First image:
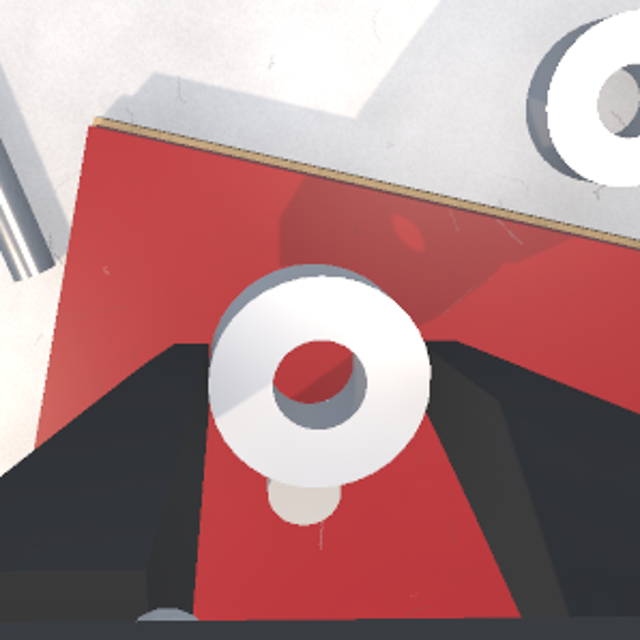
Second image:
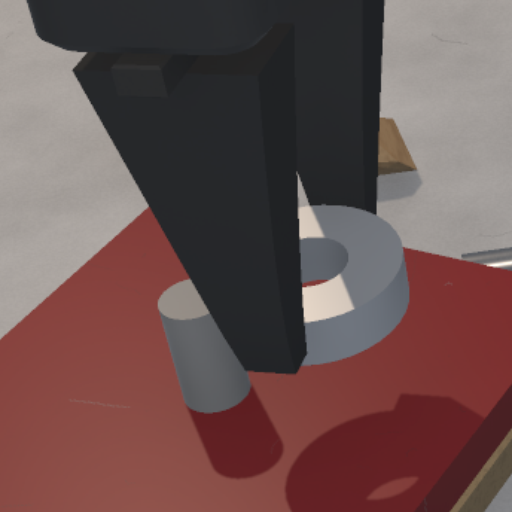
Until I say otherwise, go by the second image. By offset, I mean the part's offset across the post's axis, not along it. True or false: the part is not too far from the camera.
True
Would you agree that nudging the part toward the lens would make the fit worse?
Yes
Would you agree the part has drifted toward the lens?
Yes
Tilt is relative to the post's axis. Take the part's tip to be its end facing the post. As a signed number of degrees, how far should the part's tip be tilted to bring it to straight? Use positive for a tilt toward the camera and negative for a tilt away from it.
+2.7°
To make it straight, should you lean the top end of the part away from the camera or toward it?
away
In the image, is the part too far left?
No
